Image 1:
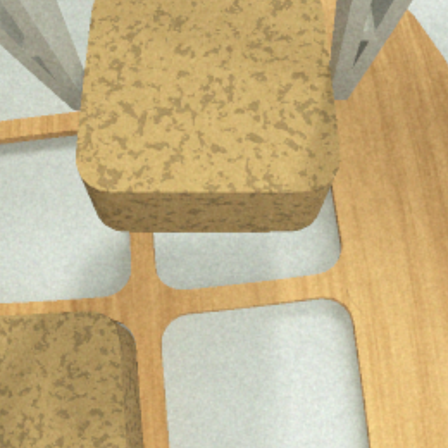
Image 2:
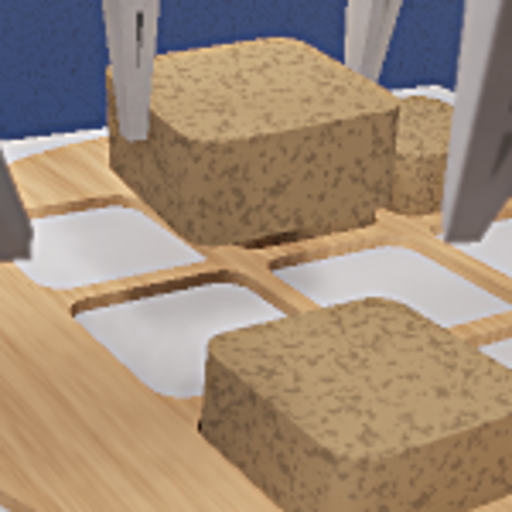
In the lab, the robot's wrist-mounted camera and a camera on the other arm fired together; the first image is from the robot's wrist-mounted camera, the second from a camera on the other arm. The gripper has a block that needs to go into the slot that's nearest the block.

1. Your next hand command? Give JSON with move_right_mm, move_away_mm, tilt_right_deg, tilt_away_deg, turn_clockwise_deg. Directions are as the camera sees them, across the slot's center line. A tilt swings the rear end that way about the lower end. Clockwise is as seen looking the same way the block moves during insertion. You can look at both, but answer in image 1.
{"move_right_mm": 6.1, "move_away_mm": -3.4, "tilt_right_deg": -5, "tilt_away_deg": -2, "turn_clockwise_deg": -5}
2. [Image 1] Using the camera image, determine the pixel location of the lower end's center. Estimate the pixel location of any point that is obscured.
[207, 129]
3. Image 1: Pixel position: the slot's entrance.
[240, 192]
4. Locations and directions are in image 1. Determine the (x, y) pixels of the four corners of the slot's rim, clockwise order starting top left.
[145, 121], [316, 101], [346, 270], [155, 292]
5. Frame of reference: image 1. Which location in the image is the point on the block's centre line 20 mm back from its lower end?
[207, 83]
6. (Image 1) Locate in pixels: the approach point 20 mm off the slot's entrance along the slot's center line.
[238, 166]
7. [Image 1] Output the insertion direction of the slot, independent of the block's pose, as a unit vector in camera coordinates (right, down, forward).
[0.09, 0.44, 0.89]
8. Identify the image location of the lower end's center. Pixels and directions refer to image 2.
[246, 180]
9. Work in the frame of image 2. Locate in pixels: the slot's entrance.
[205, 327]
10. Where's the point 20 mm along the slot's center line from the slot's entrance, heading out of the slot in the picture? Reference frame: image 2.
[210, 250]
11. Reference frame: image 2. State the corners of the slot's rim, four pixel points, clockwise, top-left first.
[58, 303], [235, 266], [359, 351], [167, 404]
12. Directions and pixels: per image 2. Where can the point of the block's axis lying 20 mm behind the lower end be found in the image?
[249, 97]
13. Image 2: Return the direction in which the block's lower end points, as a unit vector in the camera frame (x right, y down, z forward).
[-0.02, 0.87, 0.49]
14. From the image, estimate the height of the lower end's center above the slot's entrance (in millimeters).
37.6 mm
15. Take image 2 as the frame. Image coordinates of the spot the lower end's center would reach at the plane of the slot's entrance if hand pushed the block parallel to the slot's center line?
[234, 327]
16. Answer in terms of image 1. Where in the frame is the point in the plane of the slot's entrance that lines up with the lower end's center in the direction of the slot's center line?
[218, 184]
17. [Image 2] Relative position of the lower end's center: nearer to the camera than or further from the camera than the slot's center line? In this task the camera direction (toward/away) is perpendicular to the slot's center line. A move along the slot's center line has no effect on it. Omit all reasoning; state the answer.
further
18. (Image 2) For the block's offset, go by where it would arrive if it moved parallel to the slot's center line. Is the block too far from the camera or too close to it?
Too far from the camera, by 0.9 mm.
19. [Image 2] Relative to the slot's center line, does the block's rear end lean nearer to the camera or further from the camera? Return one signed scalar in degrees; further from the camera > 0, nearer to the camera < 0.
-5
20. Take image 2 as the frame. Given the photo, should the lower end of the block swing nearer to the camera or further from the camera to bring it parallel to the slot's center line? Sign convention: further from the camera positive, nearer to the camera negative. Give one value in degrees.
-5
